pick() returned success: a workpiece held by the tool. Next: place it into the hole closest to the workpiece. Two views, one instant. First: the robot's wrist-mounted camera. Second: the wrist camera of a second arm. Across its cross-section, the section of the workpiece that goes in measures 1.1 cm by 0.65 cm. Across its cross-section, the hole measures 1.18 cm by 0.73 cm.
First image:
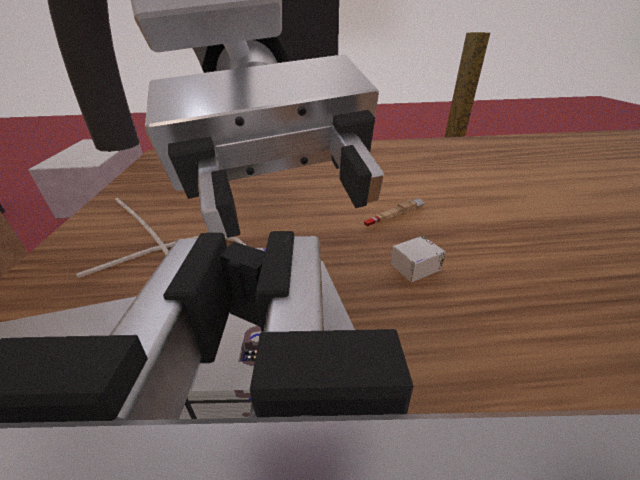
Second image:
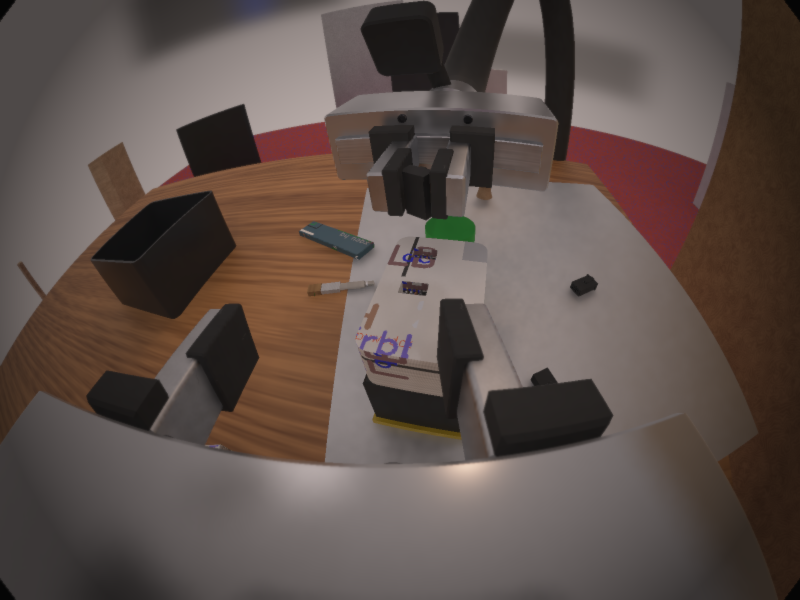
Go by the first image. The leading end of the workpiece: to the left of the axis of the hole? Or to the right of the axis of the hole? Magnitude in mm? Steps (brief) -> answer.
Tip at [252, 313], hole at [258, 351]
Gap along the axis ≈ 20.2 mm
Pushed straight in, it lands at [260, 356]
Its miss has a component of 1.7 px right
Scale that way ≈ 3.17 px/mm
Offset = 1.7 / 3.17 = 0.5 mm
Answer: right, 0.5 mm
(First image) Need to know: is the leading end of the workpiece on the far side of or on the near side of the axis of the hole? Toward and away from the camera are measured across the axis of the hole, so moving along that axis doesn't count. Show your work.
The first image: tip at [252, 313], hole at [258, 351]
The second image: tip at [421, 214], hole at [424, 253]
Let g be the gap along the axis, d the offset away from the first image's camera, and s the offset to the right in the first image
s ≈ 0.5 mm
In the first image it looks 10.4 mm out along the axis: 0.6 g + 0.8 d = 10.4
In the second image it looks 17.3 mm out along the axis: 0.79 g - 0.61 d - 0.05 s = 17.3
Solving: g = 20.2 mm, d = -2.2 mm
Answer: near side
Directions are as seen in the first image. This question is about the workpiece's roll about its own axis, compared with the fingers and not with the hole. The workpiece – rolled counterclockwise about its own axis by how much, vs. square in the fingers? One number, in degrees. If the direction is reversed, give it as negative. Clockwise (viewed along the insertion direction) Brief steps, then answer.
Across its tip, its midline runs from [237, 307] to [268, 320]
Square in the fingers, that would run from [233, 313] to [271, 313]
So it's rolled about 28° clockwise
Answer: -28
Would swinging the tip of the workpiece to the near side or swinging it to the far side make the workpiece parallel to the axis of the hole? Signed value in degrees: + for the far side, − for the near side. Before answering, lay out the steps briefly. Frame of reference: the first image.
Tip at [252, 313]
20 mm back along its center line: [245, 257]
If it were straight, that would be at [242, 259]
The difference has a component of 1.7 px to the far side
At about 2.38 px/mm, that's 1.7 / 2.38 = 0.7 mm
Its top leans asin(0.7 / 20) = 2° that way, so its tip points to the near side
Answer: 2
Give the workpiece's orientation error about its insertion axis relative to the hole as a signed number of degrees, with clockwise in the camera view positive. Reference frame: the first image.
28°
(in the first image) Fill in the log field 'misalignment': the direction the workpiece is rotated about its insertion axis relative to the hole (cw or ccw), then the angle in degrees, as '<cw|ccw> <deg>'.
cw 28
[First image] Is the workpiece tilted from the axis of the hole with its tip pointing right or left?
left
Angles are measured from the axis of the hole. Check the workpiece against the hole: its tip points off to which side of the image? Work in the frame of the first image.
Left
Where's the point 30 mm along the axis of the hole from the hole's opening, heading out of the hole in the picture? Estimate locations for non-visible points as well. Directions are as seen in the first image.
[244, 284]
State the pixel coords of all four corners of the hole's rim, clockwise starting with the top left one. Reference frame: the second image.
[414, 247], [438, 250], [435, 259], [410, 257]
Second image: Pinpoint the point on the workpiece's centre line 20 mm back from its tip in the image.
[416, 172]
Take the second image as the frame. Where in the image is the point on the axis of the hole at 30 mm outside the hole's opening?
[421, 196]
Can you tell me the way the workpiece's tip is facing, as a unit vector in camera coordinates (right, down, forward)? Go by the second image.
[0.13, 0.66, 0.74]
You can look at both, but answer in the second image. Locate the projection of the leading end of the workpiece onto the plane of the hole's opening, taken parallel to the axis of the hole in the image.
[423, 250]
